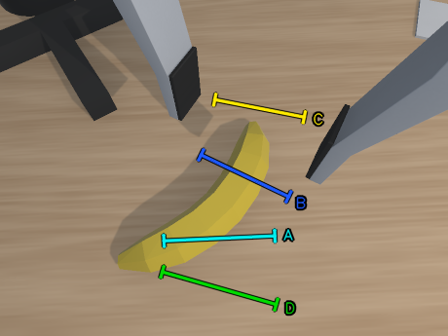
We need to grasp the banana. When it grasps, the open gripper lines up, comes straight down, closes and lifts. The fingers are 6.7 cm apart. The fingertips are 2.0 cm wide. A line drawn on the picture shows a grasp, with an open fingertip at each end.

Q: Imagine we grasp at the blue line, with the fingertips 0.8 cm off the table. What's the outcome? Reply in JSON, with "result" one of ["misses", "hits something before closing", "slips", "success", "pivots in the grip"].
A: {"result": "success"}
